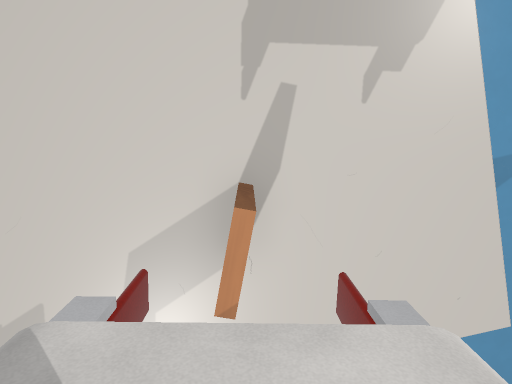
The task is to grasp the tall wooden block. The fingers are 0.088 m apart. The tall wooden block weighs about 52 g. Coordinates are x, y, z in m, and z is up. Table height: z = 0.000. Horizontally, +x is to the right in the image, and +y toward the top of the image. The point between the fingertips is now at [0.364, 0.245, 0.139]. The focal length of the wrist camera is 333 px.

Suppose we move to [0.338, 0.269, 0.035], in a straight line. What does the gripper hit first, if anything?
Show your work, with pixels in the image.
Path of the gripper's tip: [243, 292] to [210, 200]
Height above the table: 0.139 m to 0.035 m
After 0.098 m, the body of the gripper hits the tall wooden block at [249, 210].
Answer: The tall wooden block
